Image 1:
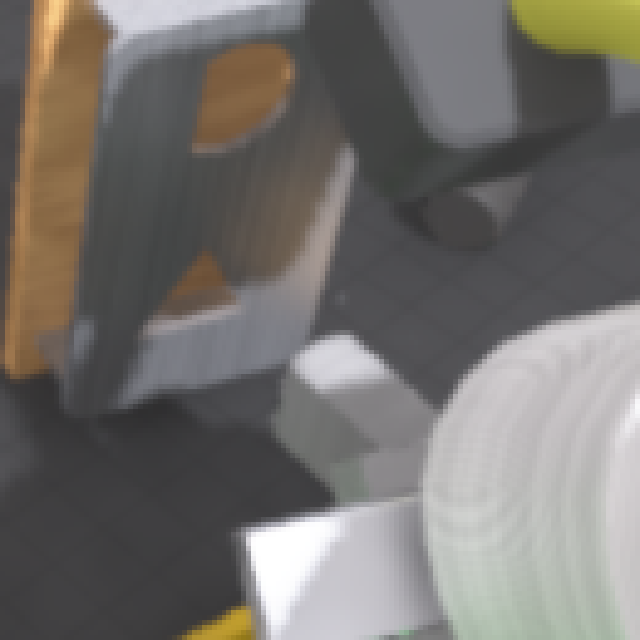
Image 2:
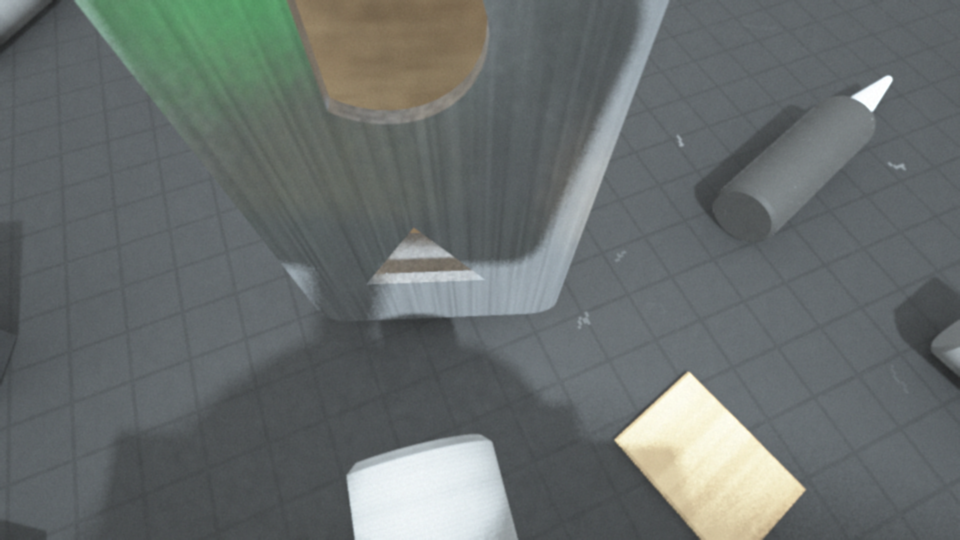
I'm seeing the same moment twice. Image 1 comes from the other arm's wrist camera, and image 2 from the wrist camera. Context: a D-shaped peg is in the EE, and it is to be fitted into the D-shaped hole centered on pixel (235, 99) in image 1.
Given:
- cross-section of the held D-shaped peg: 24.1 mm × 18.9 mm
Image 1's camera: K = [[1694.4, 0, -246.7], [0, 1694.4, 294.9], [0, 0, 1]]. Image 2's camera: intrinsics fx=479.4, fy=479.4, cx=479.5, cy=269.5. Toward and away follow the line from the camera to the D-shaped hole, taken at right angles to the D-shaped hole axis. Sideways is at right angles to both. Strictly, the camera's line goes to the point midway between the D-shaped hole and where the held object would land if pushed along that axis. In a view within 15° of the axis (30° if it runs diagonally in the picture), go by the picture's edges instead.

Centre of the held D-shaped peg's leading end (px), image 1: x=303, y=380
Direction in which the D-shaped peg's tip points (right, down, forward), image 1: [-0.49, -0.61, 0.62]
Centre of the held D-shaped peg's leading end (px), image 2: x=410, y=456
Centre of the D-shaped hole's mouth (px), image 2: x=371, y=39
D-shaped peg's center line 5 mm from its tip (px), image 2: x=417, y=493
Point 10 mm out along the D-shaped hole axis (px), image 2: x=366, y=107
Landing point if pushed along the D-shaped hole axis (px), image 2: x=414, y=228
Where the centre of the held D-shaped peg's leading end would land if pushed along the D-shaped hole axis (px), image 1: x=206, y=249
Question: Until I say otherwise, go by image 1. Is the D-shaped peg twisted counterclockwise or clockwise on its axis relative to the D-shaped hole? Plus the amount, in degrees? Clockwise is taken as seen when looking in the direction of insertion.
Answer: Counterclockwise, 1°
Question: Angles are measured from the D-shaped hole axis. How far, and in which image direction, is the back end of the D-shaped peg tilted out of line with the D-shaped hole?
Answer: 9° to the right
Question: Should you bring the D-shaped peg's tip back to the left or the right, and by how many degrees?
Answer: The right, 9°
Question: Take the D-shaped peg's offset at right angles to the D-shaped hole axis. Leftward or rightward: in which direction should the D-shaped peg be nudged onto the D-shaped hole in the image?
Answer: Rightward
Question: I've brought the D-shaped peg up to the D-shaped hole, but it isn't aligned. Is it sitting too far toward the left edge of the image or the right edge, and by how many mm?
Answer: The left edge, 22.2 mm
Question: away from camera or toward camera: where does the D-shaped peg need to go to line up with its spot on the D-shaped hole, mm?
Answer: toward camera, 32.1 mm
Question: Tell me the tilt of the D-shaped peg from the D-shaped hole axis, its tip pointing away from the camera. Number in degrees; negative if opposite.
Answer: -8
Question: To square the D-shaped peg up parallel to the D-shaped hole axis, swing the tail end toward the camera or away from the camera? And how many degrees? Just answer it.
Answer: Toward, 8°
